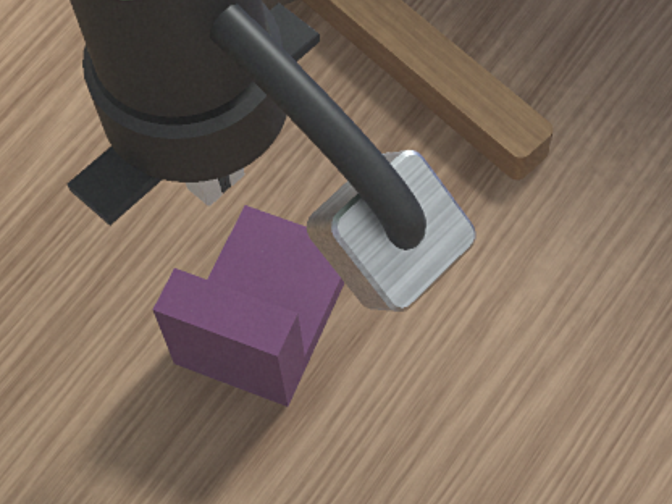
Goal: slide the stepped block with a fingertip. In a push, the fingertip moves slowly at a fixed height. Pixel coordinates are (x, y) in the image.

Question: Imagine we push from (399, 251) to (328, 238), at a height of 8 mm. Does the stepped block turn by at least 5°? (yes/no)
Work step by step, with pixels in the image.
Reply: In the image, it goes mostly left.
The center of mass is at (249, 317). Projected to the push's height, it's at (252, 329).
The push's line passes above the center of mass.
Pushing left, above the center of mass, turns it counterclockwise.
Answer: yes
